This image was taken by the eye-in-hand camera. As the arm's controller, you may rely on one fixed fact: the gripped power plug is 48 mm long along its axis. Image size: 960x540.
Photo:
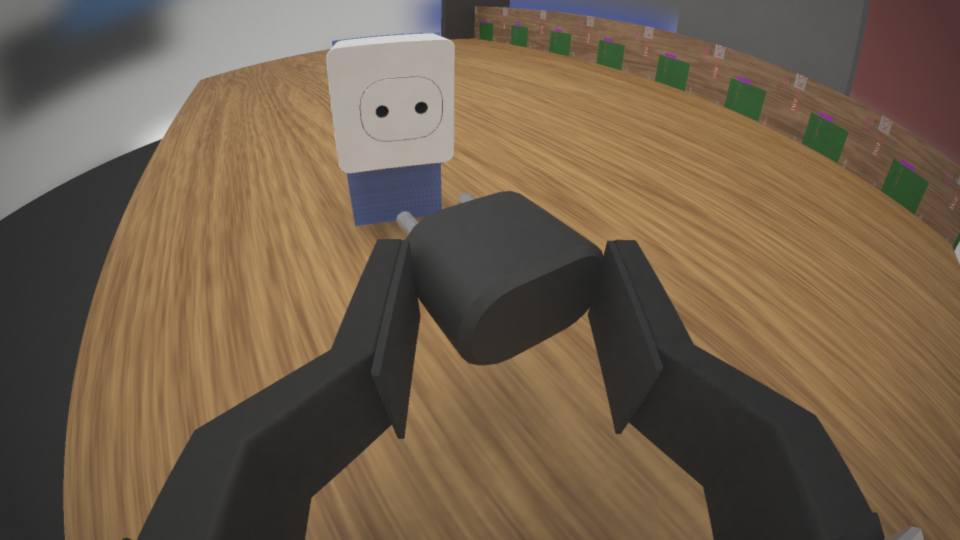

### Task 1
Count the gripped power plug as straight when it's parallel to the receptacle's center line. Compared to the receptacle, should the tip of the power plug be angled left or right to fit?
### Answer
Right.

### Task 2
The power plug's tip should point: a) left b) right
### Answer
b

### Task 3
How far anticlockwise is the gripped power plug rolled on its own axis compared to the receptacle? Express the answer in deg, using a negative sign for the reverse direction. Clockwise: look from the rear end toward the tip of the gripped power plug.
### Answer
2

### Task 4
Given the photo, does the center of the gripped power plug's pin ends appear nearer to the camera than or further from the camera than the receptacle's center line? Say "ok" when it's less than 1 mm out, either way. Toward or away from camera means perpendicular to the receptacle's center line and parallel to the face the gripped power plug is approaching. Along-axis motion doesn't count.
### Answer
further

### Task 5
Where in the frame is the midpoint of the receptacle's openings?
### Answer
[401, 109]

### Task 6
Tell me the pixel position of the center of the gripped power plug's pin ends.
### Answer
[434, 208]

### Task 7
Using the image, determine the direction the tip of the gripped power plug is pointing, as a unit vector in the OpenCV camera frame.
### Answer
[-0.53, -0.53, 0.67]

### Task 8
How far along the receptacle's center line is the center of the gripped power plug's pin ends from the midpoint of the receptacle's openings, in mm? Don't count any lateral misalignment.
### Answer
92 mm

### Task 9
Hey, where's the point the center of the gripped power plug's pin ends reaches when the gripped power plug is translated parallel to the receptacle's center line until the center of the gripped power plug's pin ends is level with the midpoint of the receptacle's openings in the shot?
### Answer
[402, 117]

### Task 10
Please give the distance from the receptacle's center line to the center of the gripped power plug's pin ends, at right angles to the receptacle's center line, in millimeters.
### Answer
4 mm

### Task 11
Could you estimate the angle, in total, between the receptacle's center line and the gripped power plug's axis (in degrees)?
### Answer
16°
